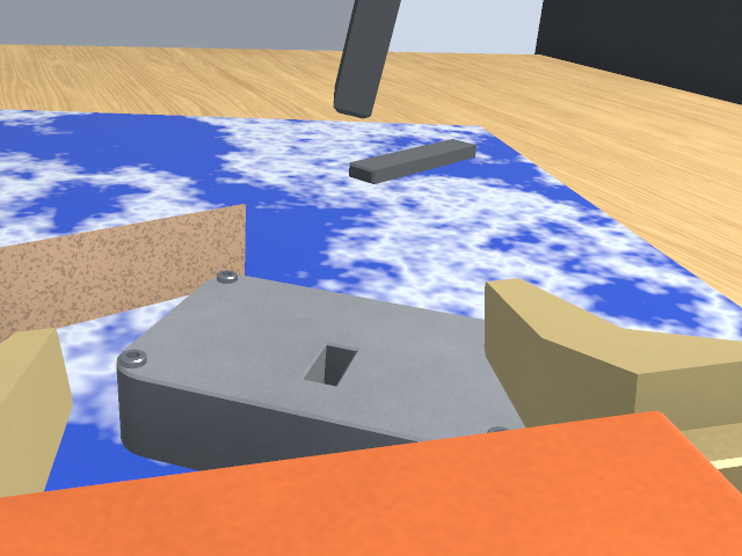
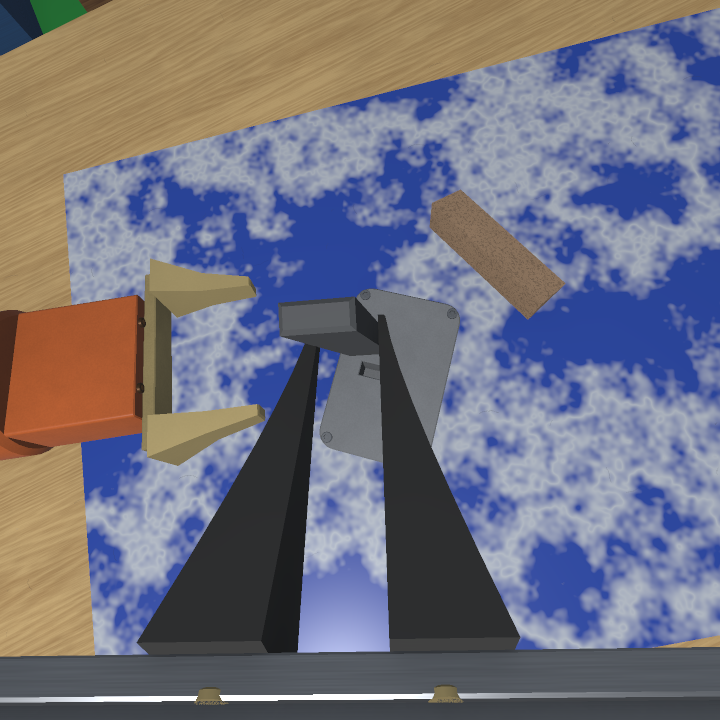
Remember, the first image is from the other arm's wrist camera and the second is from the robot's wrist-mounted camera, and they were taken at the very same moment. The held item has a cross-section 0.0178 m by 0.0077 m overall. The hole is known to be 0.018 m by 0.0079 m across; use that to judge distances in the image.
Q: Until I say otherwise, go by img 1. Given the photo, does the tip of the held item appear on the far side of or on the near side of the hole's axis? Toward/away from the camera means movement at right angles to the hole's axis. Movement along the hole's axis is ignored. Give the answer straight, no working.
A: far side
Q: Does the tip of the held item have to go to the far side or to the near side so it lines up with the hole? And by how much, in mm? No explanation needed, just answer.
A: near side, 1.6 mm
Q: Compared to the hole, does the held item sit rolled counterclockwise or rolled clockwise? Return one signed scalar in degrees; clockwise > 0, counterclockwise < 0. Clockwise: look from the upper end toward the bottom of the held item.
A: -16.8
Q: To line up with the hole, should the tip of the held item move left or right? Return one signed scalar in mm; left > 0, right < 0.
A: 0.5
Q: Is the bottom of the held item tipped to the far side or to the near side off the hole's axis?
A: far side
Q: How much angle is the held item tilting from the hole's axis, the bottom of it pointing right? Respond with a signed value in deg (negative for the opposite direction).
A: -9.8
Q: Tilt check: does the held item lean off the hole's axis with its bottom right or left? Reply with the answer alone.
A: left
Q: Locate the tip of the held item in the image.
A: (350, 106)
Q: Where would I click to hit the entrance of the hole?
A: (330, 363)
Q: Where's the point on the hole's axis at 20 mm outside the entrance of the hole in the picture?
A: (335, 287)
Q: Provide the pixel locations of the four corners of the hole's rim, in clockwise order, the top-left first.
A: (326, 343), (356, 349), (335, 384), (302, 378)
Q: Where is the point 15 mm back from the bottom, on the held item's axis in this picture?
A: (368, 34)
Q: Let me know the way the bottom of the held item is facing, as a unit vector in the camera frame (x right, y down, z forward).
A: [-0.25, 0.87, 0.43]
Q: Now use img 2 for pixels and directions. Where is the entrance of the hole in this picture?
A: (375, 371)
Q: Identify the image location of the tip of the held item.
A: (370, 346)
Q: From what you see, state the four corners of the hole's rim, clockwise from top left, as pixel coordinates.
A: (362, 360), (392, 368), (389, 381), (358, 374)
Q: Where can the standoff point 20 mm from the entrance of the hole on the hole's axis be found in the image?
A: (373, 364)
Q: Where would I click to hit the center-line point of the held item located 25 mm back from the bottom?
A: (362, 341)
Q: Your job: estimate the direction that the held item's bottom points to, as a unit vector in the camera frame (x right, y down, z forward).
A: [0.15, 0.04, 0.99]
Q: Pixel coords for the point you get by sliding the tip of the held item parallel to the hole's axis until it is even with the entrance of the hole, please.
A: (378, 372)
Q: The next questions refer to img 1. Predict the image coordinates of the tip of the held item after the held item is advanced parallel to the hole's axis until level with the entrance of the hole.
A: (333, 359)
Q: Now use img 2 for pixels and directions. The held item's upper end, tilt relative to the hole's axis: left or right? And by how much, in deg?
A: left, 2.8°
